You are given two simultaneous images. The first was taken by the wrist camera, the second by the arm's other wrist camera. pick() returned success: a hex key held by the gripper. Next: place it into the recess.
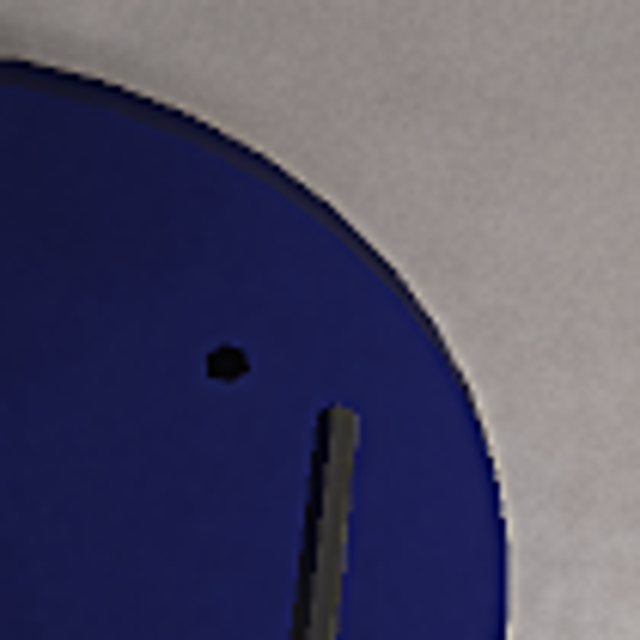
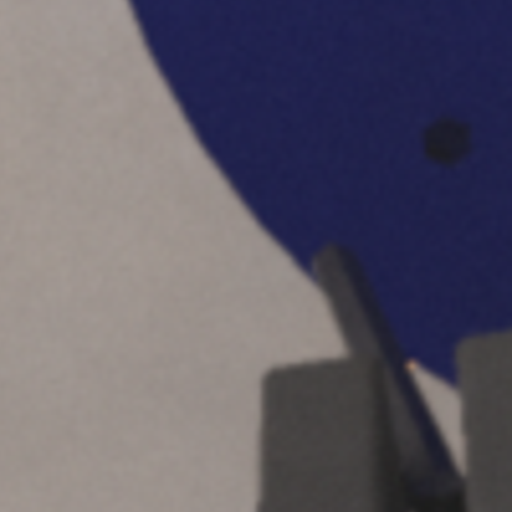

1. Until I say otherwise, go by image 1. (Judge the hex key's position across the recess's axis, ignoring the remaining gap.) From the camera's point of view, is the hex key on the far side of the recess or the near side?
The near side
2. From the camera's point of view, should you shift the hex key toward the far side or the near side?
The far side
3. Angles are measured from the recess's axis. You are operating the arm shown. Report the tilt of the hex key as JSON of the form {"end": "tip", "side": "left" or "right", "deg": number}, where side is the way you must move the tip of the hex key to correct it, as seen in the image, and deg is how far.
{"end": "tip", "side": "left", "deg": 8}
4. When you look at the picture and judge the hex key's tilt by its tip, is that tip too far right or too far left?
The tip is too far right.
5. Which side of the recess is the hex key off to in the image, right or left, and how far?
Right, 10.7 mm
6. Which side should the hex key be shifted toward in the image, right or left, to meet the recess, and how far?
Left, 10.7 mm
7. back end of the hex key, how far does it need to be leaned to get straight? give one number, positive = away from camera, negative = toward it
-4°
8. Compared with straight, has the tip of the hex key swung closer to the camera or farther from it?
closer
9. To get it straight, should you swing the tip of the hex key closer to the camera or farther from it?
farther
